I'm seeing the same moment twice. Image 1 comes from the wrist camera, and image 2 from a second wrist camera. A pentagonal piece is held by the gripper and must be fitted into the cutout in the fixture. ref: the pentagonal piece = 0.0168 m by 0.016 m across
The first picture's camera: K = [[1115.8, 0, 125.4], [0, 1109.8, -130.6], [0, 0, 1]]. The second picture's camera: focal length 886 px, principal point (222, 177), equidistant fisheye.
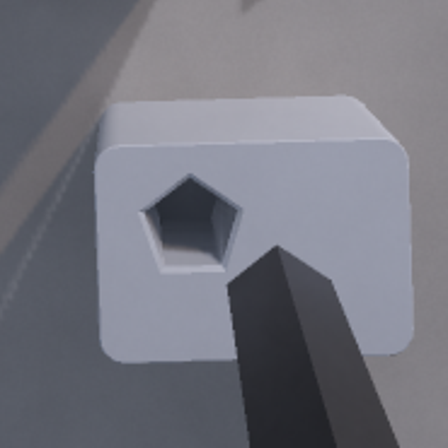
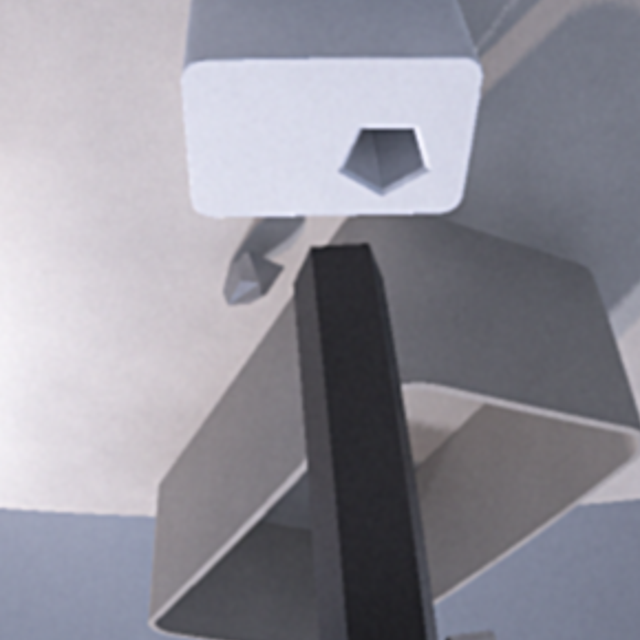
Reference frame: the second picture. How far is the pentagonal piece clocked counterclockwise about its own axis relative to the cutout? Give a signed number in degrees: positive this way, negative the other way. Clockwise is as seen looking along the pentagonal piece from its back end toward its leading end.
1
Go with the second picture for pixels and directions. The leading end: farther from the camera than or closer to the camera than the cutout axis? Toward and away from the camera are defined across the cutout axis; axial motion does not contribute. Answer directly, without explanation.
Closer
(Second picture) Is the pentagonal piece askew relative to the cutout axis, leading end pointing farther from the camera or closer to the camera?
Closer
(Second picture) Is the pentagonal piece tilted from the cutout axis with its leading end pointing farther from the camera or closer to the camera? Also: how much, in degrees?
Closer, 2°
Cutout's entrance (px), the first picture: (191, 227)
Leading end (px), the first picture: (279, 299)
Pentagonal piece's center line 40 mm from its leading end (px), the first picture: (311, 417)
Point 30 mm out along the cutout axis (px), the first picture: (201, 288)
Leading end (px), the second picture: (338, 271)
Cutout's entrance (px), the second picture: (385, 159)
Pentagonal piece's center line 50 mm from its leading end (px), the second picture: (368, 521)
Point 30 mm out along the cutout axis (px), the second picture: (403, 263)
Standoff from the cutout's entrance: 33 mm
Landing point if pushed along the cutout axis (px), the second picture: (327, 156)
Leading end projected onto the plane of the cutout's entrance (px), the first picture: (257, 231)
